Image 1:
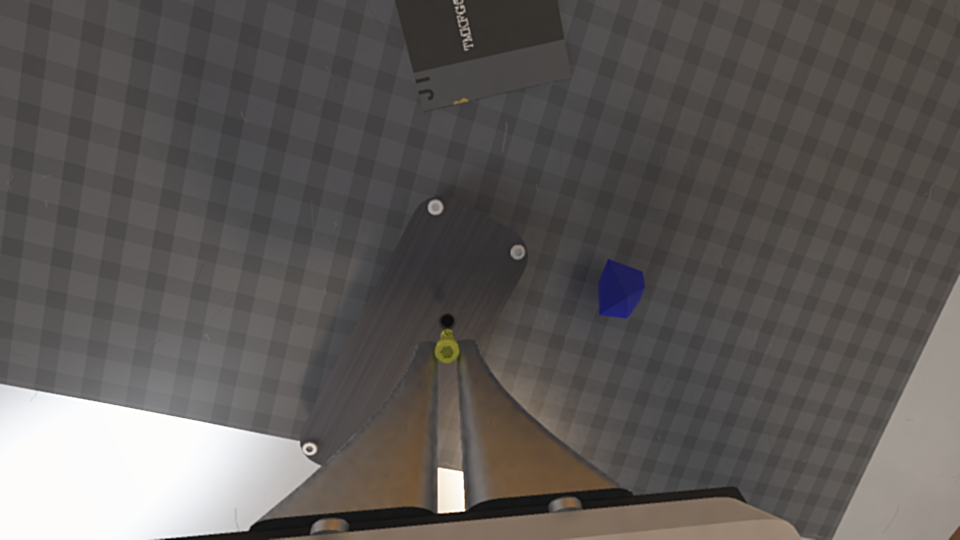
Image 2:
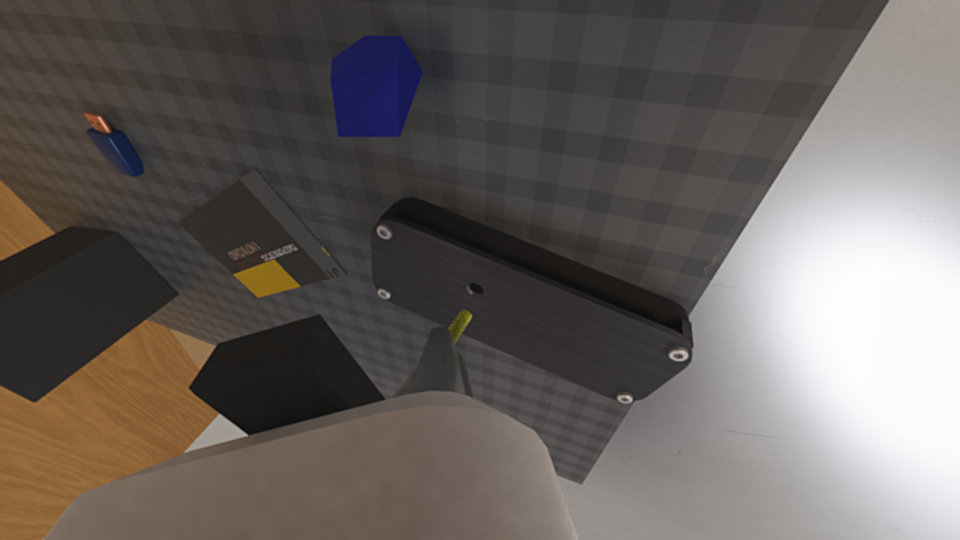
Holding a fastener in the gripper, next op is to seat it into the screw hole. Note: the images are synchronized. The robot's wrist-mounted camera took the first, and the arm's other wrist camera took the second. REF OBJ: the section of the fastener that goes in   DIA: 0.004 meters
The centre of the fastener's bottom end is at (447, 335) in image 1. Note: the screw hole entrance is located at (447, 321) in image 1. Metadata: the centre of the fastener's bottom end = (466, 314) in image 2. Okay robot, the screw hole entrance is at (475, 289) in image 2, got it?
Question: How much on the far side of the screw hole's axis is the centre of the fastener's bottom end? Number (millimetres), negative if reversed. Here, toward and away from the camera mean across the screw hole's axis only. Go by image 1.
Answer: 1.1
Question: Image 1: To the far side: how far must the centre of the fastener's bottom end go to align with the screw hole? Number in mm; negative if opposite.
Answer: -1.1
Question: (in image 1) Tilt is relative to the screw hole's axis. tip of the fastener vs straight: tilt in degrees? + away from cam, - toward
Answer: +8°
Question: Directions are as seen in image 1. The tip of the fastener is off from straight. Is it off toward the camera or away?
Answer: away
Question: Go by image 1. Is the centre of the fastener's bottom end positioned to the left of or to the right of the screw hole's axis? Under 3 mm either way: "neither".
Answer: neither
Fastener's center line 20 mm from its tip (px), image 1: (447, 351)
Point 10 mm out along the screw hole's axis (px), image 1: (447, 331)
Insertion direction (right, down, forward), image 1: [-0.10, -0.16, 0.98]
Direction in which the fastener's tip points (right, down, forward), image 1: [-0.09, -0.03, 1.00]
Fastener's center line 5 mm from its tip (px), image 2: (458, 326)
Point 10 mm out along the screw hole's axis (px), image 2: (463, 312)
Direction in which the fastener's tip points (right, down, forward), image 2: [0.45, -0.65, 0.61]
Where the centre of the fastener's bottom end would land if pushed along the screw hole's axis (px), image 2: (478, 290)
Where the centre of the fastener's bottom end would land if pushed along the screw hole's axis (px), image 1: (447, 324)
